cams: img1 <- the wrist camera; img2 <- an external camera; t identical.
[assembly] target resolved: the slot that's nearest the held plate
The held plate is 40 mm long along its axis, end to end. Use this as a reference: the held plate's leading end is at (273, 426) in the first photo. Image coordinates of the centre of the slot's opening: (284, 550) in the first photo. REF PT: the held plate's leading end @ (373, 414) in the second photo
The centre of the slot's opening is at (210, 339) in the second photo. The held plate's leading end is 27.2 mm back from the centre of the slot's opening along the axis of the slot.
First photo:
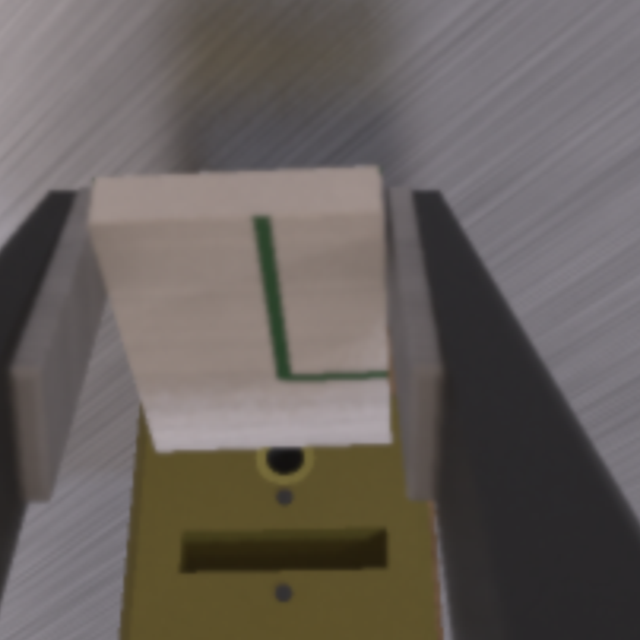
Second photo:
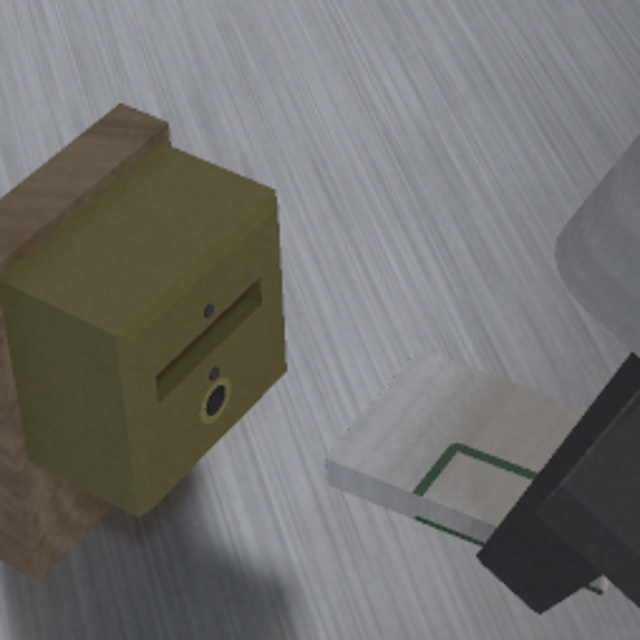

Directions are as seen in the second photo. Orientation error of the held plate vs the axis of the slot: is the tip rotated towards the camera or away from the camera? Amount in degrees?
away, 2 deg
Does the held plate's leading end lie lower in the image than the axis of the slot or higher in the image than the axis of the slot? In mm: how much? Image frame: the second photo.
0.0 mm
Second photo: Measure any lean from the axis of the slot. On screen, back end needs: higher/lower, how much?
Lower, 4°
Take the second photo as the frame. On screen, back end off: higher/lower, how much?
Higher, 4°
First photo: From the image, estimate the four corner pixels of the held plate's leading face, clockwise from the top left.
(159, 409), (388, 401), (390, 443), (156, 452)
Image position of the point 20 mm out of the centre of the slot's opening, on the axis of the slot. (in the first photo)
(276, 462)
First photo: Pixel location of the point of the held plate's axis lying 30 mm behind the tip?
(246, 262)
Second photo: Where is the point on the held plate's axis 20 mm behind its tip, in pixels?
(505, 464)
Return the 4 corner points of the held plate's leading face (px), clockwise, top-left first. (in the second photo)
(417, 348), (419, 374), (326, 484), (323, 457)
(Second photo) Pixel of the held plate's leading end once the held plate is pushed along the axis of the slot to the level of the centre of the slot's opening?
(210, 339)
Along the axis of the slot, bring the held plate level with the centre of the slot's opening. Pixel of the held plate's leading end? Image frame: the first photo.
(284, 550)
